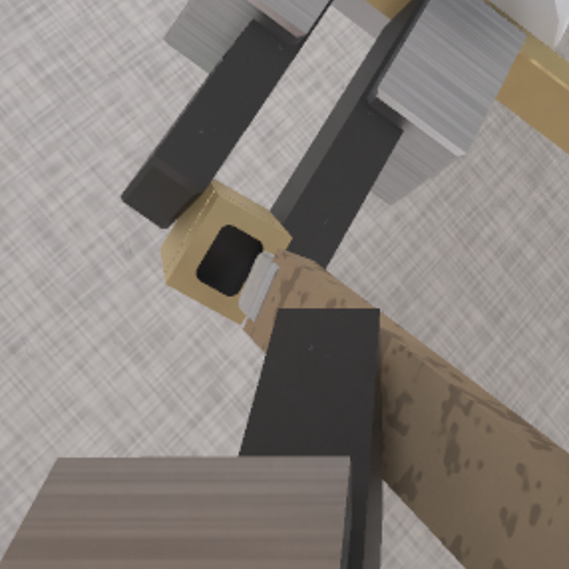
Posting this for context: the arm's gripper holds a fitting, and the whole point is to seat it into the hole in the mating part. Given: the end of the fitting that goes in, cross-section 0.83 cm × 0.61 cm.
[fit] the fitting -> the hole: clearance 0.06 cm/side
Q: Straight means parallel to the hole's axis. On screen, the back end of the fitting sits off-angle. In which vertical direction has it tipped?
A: Down
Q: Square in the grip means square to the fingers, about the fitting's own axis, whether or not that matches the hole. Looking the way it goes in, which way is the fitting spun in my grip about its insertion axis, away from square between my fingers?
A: Clockwise
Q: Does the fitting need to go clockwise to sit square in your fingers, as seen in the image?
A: No
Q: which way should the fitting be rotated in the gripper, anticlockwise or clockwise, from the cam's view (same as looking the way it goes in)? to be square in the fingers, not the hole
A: anticlockwise
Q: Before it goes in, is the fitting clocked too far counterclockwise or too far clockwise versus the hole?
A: counterclockwise
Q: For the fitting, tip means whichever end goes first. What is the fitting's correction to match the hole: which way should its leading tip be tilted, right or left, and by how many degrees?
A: Right, 12 degrees
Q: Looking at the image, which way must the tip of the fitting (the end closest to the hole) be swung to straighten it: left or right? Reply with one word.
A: right
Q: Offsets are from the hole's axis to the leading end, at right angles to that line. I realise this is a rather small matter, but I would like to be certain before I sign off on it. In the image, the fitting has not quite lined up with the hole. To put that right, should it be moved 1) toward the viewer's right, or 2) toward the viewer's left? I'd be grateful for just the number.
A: 2
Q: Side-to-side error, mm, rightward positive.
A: 3.2 mm
